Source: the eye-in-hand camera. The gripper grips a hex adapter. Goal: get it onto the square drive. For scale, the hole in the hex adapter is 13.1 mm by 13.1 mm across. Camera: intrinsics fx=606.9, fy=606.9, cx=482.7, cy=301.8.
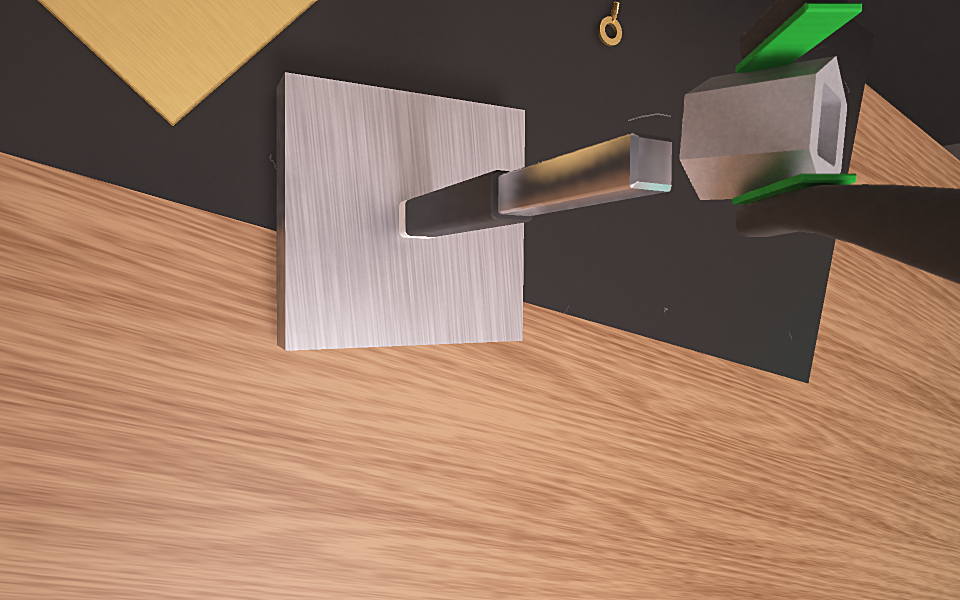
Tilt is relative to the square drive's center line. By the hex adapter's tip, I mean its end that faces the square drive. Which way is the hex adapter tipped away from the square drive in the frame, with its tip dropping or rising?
rising
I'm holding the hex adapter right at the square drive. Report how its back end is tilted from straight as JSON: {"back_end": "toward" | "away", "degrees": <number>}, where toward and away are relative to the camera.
{"back_end": "away", "degrees": 18.6}
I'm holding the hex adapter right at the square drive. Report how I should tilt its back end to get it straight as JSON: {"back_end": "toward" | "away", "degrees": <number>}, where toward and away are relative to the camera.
{"back_end": "toward", "degrees": 18.6}
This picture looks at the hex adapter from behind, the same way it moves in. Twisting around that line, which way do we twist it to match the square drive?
Counterclockwise.
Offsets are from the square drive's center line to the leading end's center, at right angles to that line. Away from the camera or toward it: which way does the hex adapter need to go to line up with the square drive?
toward
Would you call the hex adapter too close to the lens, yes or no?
No
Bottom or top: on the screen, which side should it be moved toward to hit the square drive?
bottom
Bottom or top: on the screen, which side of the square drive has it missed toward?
top
